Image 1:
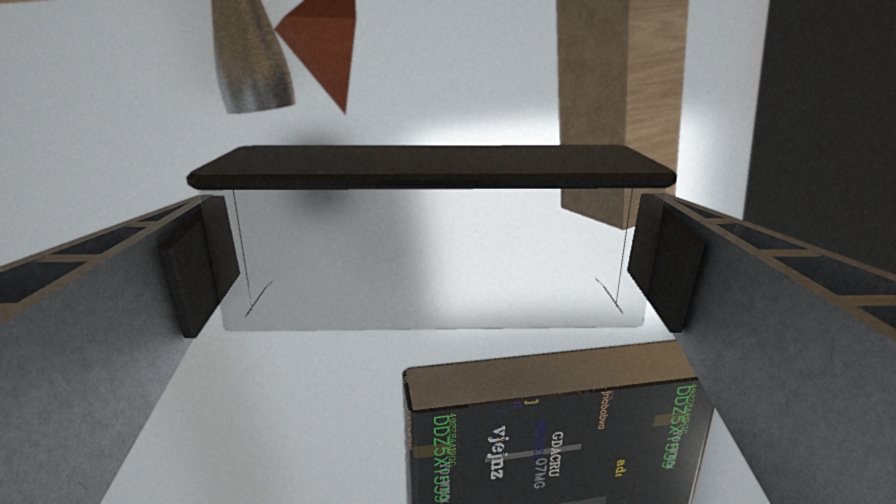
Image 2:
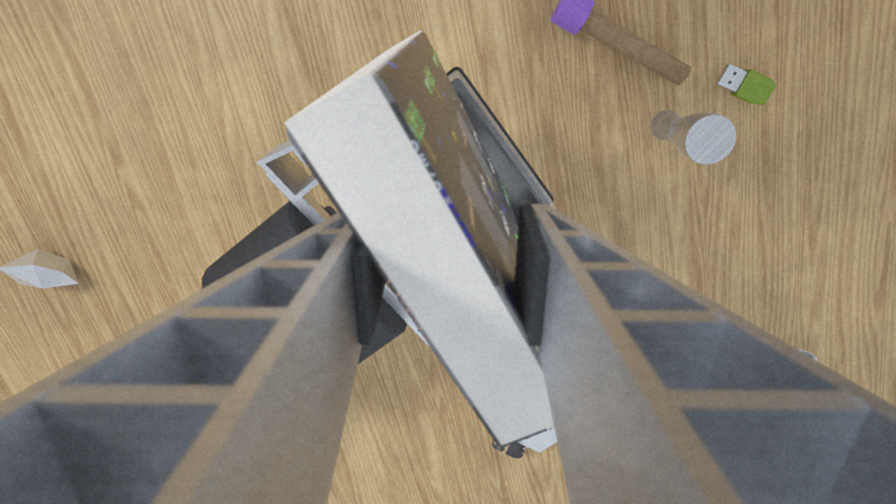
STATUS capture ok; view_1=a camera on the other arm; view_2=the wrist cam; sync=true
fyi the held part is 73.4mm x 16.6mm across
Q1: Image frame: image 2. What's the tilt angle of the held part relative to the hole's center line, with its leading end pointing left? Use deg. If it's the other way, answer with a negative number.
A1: 0
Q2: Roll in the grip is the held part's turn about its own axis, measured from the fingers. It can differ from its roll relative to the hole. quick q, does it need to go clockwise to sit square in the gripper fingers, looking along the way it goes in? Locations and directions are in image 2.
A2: yes
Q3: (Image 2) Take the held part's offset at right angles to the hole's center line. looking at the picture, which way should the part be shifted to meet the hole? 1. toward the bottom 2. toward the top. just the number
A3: 1
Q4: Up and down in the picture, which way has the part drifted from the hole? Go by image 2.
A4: Up
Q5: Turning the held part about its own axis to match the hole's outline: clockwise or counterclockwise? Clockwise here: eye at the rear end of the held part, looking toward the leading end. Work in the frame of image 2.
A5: Counterclockwise
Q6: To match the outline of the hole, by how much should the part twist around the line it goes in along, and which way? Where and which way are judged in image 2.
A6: Anticlockwise, 9°.
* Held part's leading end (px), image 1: (562, 371)
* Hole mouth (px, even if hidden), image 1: (435, 299)
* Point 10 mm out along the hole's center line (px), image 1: (435, 339)
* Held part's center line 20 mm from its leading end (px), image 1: (555, 439)
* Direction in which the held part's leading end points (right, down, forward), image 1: [0.00, -0.93, -0.37]
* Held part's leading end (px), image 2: (450, 128)
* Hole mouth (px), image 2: (490, 170)
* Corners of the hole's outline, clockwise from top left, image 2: (423, 116), (456, 90), (551, 220), (520, 241)
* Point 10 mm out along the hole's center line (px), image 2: (492, 177)
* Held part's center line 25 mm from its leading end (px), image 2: (450, 143)
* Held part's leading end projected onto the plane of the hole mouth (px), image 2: (450, 118)
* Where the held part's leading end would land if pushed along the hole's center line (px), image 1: (570, 299)
